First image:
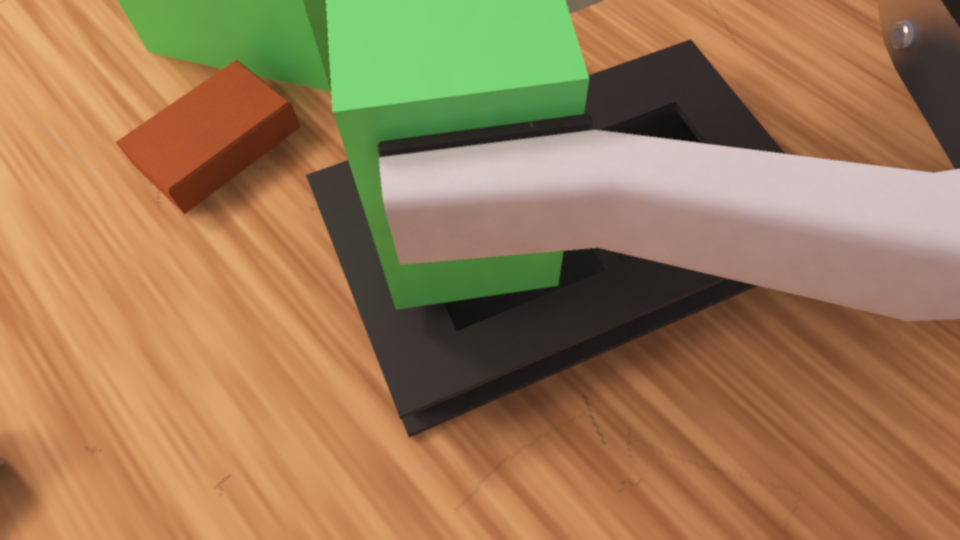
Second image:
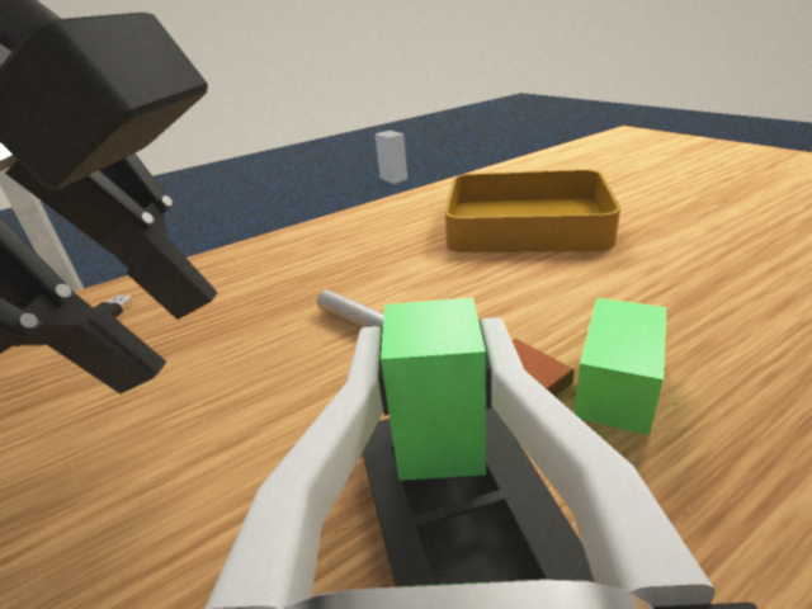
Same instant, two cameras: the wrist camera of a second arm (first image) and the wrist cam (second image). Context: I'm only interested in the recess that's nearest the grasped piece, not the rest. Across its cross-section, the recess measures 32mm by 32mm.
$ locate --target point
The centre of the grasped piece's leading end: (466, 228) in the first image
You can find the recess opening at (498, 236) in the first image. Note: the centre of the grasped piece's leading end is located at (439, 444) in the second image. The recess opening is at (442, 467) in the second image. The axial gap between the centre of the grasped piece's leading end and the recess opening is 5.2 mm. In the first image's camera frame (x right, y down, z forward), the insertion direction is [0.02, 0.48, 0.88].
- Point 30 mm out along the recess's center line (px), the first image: (497, 142)
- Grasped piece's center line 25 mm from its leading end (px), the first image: (459, 148)
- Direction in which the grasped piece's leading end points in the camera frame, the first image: [0.02, 0.48, 0.88]
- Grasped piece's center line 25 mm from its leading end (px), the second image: (435, 394)
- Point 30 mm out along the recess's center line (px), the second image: (438, 407)
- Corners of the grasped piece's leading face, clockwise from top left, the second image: (399, 417), (475, 412), (486, 474), (399, 480)
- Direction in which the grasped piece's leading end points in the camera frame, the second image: [0.09, 0.85, 0.52]
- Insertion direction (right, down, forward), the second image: [0.09, 0.85, 0.52]
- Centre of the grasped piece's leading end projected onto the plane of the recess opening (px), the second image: (440, 453)
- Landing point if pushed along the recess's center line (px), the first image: (467, 242)
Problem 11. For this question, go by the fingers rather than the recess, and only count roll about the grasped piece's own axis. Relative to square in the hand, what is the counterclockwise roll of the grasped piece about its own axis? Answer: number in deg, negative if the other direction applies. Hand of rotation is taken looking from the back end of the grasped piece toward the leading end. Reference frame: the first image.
0
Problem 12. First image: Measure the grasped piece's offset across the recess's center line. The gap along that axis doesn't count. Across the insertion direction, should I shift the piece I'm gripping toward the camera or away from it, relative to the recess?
I should shift it away from the camera.
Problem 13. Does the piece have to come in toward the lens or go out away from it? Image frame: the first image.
out
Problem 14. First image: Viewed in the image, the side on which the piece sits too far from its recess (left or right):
Left
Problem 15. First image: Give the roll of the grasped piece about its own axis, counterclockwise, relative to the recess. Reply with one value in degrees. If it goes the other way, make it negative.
-15
